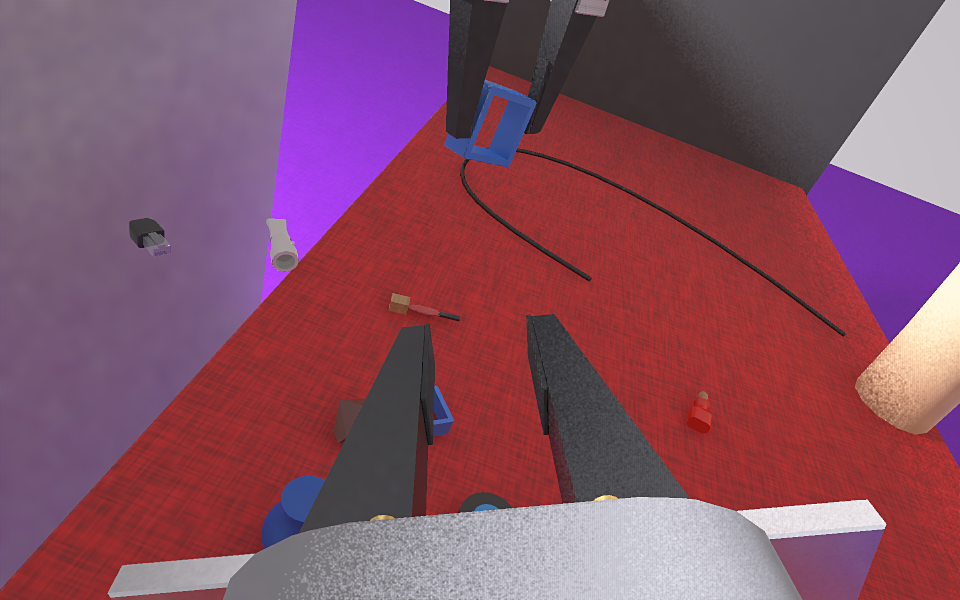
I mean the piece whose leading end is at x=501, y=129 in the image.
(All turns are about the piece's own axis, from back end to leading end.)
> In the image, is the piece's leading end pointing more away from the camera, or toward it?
toward

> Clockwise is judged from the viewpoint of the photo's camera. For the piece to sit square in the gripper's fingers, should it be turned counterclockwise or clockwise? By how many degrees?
13° counterclockwise
